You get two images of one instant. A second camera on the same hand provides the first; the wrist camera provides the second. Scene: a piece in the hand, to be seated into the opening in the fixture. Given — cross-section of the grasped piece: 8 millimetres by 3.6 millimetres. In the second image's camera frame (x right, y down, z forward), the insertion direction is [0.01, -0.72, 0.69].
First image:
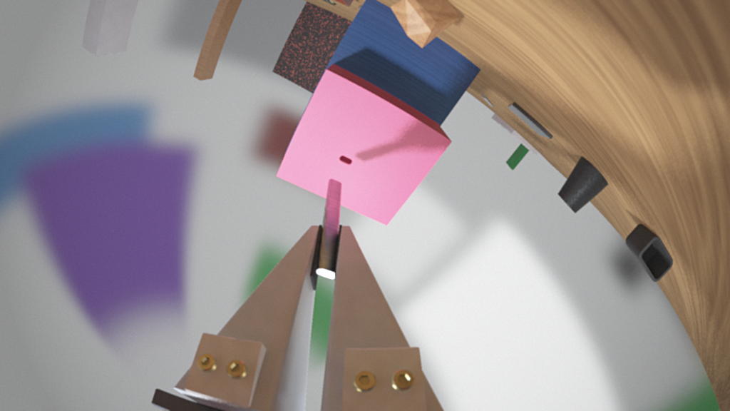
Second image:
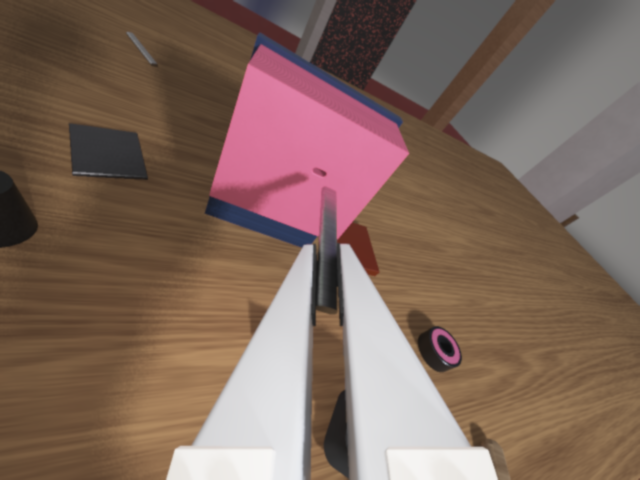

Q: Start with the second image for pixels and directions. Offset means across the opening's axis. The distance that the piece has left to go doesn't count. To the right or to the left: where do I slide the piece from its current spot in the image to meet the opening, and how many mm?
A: To the left, 5 mm
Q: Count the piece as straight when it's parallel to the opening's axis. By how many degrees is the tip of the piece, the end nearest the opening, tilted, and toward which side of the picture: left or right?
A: 2° to the right
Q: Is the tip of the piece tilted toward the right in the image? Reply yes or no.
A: yes
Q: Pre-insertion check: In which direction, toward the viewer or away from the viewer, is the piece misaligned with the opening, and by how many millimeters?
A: Toward the viewer, 4 mm
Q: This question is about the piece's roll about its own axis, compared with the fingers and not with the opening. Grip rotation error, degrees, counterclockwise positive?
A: -29°
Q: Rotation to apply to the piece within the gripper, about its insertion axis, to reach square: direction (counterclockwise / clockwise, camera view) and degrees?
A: counterclockwise, 29°
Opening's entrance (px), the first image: (345, 160)
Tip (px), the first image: (335, 183)
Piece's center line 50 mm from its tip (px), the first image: (328, 247)
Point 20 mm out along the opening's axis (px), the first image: (343, 176)
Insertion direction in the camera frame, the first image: [0.00, -0.59, 0.81]
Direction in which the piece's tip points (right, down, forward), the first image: [-0.03, -0.60, 0.80]
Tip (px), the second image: (329, 191)
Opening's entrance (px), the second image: (319, 172)
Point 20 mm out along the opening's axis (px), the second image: (319, 195)
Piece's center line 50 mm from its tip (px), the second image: (327, 274)
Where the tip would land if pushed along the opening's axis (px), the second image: (328, 166)
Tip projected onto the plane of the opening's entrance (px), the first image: (338, 165)
